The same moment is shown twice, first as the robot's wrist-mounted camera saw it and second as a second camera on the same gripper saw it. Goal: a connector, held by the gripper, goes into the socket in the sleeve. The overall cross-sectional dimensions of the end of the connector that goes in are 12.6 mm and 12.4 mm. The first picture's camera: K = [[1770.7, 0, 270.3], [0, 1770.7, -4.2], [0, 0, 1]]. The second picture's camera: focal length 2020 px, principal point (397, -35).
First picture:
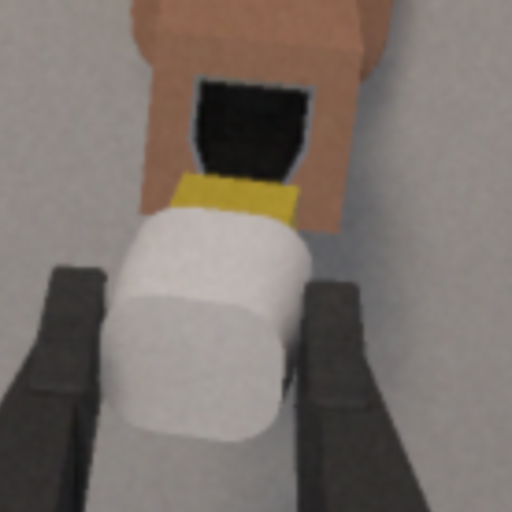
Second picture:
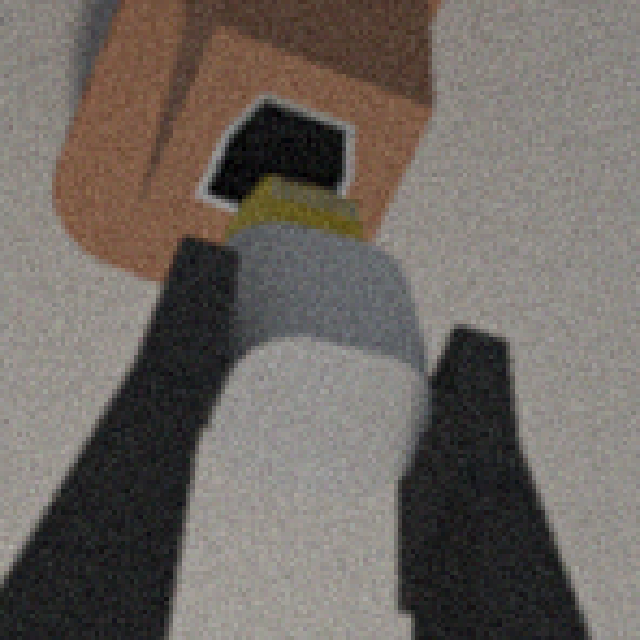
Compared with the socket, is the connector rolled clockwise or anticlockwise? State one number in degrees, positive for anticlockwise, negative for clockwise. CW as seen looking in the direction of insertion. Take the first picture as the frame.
2
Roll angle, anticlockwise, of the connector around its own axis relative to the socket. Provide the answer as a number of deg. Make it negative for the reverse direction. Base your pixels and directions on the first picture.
2
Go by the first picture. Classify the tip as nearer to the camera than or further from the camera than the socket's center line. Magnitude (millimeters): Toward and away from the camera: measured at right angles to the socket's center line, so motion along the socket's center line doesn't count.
Further, 2 mm
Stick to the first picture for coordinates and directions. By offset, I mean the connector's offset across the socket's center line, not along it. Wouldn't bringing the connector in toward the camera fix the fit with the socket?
Yes
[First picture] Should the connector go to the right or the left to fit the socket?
It should go to the right.
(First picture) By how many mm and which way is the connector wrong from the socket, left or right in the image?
1 mm left
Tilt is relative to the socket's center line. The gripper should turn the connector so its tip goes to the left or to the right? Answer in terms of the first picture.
So the tip goes to the left.
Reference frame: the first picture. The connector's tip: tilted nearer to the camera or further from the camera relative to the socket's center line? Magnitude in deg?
Further, 1 degree
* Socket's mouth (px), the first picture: (249, 134)
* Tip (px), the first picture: (238, 230)
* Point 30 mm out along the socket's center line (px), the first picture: (247, 258)
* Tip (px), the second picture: (290, 240)
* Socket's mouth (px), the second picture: (283, 165)
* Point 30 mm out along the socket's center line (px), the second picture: (267, 312)
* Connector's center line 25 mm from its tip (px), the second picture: (317, 397)
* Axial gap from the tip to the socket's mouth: 20 mm
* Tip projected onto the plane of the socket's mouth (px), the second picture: (298, 150)
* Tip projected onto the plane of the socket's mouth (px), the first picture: (240, 151)
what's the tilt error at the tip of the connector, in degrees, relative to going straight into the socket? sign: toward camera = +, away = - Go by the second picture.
+2°
